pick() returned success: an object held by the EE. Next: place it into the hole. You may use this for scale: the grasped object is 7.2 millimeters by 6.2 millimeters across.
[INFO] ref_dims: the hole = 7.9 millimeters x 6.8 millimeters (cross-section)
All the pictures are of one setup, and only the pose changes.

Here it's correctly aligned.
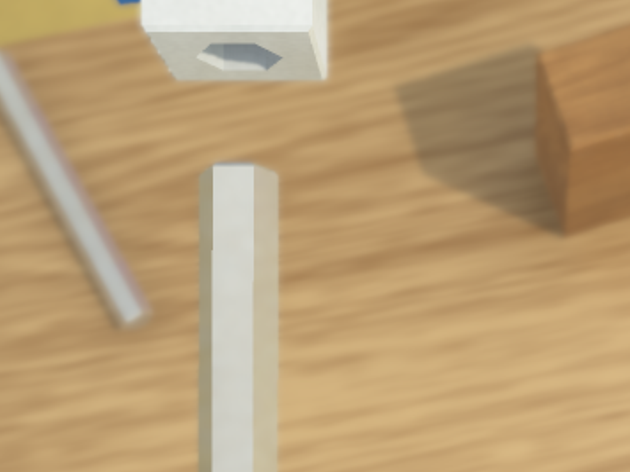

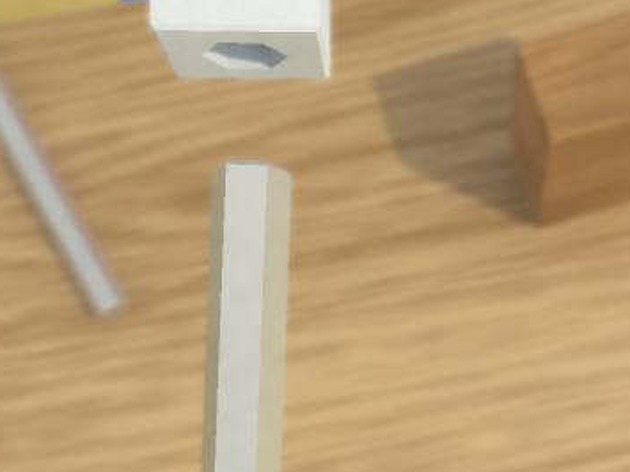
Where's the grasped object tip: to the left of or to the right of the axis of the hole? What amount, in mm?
0.7 mm right

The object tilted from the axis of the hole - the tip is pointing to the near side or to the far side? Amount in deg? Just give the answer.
1.0° to the near side

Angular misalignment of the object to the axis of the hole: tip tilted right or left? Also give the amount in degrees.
2.0° right

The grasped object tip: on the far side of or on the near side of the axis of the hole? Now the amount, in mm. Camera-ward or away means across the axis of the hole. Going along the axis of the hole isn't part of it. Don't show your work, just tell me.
1.9 mm to the near side

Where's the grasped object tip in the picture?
(252, 168)

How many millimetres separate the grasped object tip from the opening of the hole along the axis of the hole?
10.7 mm

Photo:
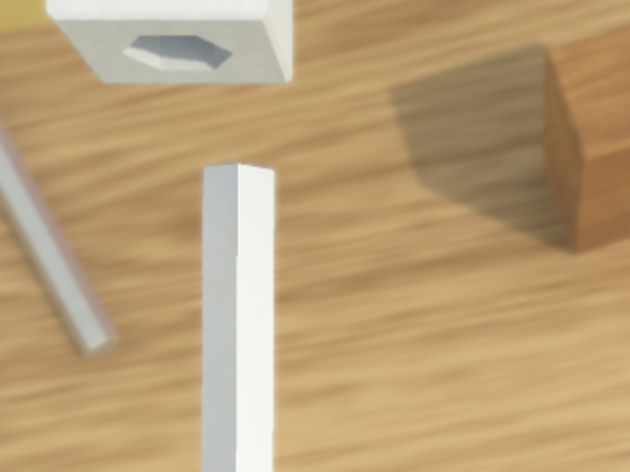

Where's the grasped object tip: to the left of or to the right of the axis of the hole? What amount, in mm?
4.8 mm right

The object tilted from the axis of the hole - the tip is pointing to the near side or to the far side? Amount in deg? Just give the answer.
0.7° to the near side

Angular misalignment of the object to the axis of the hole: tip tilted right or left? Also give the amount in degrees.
0.1° right

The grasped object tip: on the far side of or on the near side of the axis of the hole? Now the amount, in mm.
25.6 mm to the far side

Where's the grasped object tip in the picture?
(239, 169)

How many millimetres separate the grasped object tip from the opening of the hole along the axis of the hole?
1.2 mm

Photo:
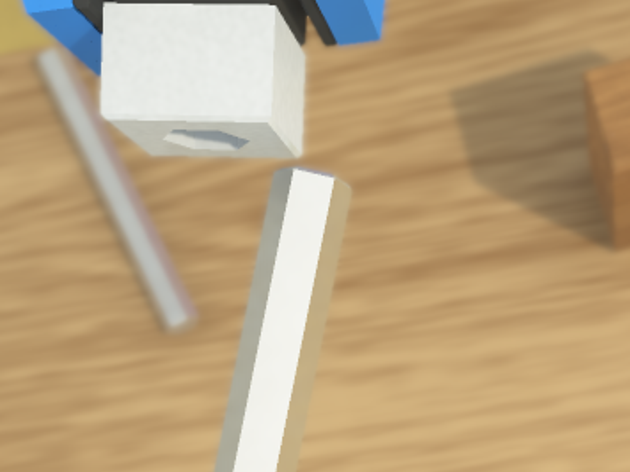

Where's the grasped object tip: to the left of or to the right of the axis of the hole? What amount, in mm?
9.6 mm right

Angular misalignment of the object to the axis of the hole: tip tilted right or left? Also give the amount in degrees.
9.3° right

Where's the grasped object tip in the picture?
(314, 176)

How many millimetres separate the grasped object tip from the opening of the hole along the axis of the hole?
2.5 mm

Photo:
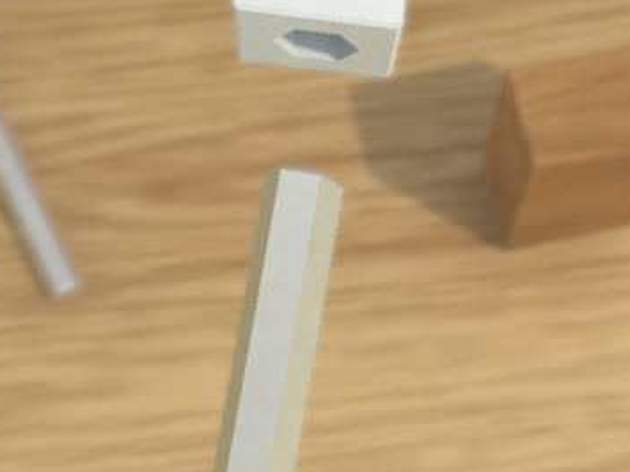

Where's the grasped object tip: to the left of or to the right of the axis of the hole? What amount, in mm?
0.1 mm left

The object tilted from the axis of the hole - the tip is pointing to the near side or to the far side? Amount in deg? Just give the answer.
0.1° to the far side

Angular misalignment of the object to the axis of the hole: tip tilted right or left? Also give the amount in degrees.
5.5° right

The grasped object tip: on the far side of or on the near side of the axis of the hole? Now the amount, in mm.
0.0 mm

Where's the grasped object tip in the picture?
(305, 177)

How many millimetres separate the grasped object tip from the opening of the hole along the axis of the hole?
12.1 mm

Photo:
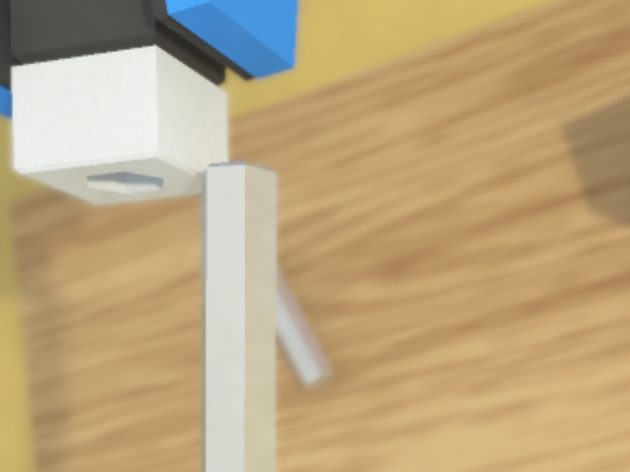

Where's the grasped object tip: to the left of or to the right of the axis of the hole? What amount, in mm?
10.2 mm right

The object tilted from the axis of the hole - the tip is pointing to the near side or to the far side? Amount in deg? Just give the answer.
0.5° to the near side

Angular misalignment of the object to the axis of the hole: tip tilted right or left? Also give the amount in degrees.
1.6° right

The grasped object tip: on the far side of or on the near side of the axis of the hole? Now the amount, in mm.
6.1 mm to the near side

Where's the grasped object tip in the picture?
(238, 170)

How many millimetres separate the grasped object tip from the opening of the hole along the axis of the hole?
0.2 mm

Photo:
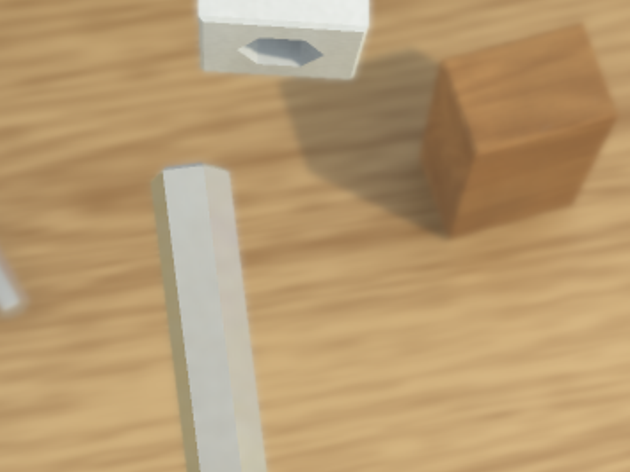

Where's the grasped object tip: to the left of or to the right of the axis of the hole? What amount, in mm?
8.1 mm left

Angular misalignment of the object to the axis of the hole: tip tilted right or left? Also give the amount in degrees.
7.3° left

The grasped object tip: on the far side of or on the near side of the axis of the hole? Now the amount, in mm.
0.2 mm to the near side

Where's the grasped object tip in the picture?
(189, 171)

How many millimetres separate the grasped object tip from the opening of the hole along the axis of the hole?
11.2 mm

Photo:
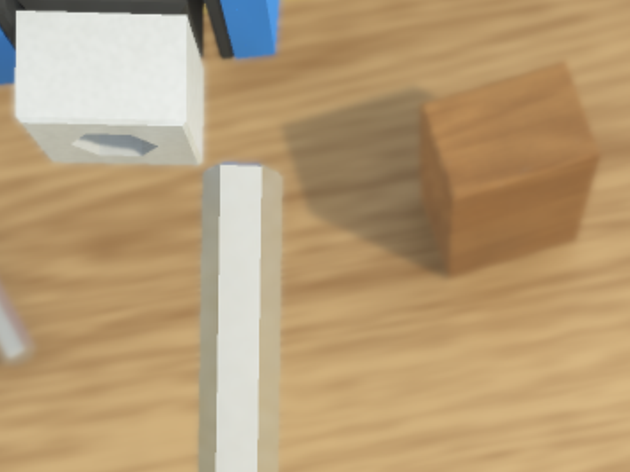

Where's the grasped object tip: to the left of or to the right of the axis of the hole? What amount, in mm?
11.4 mm right

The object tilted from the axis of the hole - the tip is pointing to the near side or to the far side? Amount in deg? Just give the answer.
0.4° to the near side

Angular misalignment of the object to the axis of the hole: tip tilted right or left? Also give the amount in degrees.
0.6° right

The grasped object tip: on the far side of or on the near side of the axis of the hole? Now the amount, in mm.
4.6 mm to the near side

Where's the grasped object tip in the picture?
(242, 169)

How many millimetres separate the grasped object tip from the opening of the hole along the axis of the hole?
2.9 mm
